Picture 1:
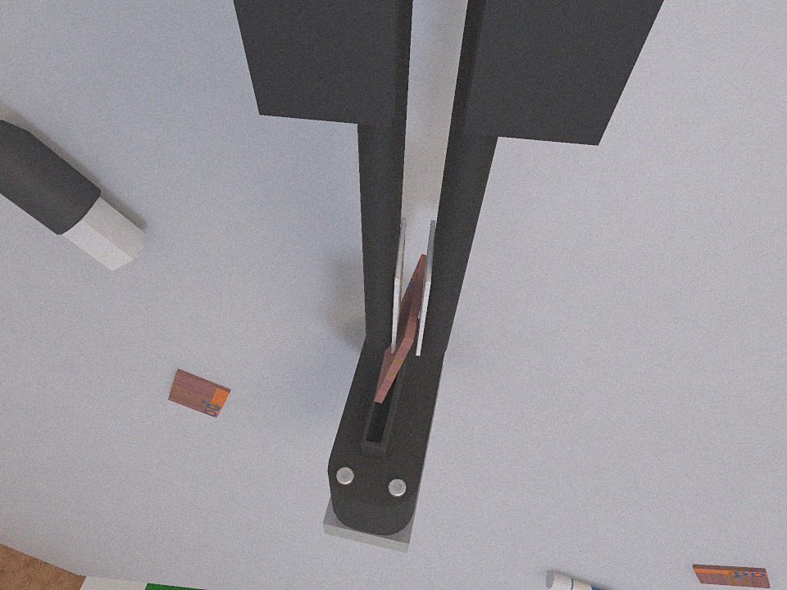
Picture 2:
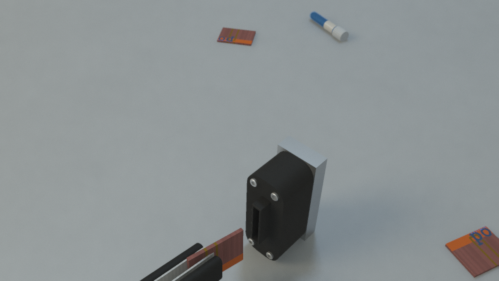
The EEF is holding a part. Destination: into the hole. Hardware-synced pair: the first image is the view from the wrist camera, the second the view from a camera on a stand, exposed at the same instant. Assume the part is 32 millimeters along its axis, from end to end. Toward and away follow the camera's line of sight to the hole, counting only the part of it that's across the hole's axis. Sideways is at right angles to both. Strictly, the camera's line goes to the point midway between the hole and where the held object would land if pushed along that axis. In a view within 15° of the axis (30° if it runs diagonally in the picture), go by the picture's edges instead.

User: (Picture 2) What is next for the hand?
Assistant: Swing the part's back end 10.5 degrees toward the bottom of the picture and 4.4 degrees toward the viewer, pivoting on its leading end. Move the part 2.8 mm toward the top of the picture and 4.1 mm toward the viewer. Then push it straight in.
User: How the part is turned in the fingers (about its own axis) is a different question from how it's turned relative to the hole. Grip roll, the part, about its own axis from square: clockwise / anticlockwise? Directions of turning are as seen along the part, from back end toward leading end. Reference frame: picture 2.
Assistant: clockwise
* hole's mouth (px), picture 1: [384, 398]
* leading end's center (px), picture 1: [386, 362]
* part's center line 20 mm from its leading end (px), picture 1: [404, 322]
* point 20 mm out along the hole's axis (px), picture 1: [386, 359]
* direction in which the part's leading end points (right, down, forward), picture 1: [-0.23, 0.56, 0.80]
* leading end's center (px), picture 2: [242, 243]
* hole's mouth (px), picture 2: [255, 225]
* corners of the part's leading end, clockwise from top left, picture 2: [241, 227], [243, 230], [243, 259], [241, 257]
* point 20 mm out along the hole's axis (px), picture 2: [228, 248]
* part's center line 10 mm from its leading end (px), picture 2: [226, 253]
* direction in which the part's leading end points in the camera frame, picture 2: [0.81, -0.37, 0.46]
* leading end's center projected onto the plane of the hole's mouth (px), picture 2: [256, 231]
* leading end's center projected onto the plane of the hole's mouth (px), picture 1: [385, 382]
